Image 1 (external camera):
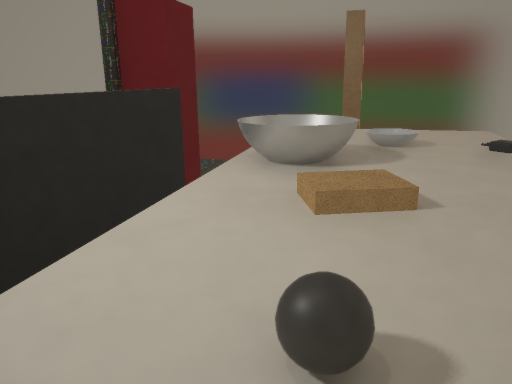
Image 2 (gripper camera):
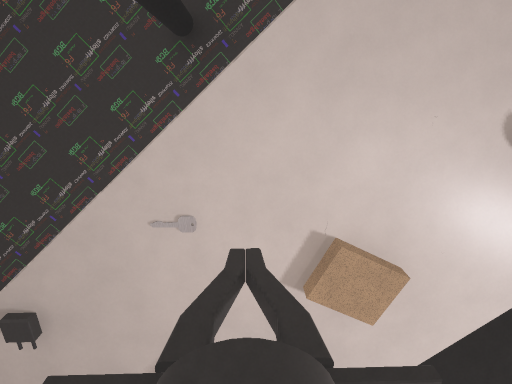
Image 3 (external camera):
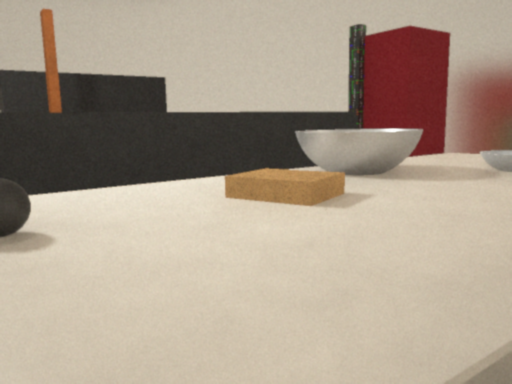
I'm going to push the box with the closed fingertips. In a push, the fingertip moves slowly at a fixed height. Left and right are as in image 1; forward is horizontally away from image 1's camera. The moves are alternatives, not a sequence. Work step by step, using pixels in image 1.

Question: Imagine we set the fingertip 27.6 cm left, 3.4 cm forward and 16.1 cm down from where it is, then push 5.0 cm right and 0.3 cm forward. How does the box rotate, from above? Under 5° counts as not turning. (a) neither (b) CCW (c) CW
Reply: Center of mass: [352, 189]
Path: [278, 195] to [324, 194]
The line of the push goes through the center of mass.
That leaves almost no lever to turn it.
Answer: a

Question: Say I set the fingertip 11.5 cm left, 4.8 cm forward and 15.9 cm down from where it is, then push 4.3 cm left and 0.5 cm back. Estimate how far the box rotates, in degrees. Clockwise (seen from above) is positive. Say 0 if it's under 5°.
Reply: Center of mass: [352, 189]
Path: [424, 188] to [386, 190]
The line of the push goes through the center of mass.
That leaves almost no lever to turn it.
Answer: 0

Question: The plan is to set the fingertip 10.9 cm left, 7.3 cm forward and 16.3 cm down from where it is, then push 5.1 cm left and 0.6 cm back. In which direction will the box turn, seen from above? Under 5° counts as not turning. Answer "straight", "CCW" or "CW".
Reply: Center of mass: [352, 189]
Path: [420, 186] to [377, 187]
Looking along the push, its line passes 2.5 cm right of the center of mass.
Pushing on the right turns it counterclockwise.
Answer: CCW

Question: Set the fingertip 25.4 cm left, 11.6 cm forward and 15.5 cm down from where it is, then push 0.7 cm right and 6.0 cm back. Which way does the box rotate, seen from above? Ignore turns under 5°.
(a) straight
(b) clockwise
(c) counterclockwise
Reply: Center of mass: [352, 189]
Path: [292, 173] to [303, 184]
Looking along the push, its line passes 4.9 cm right of the center of mass.
Pushing on the right turns it counterclockwise.
Answer: c

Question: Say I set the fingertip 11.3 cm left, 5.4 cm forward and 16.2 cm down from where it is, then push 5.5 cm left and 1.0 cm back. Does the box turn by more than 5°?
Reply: Center of mass: [352, 189]
Path: [424, 189] to [377, 192]
The line of the push goes through the center of mass.
That leaves almost no lever to turn it.
Answer: No.
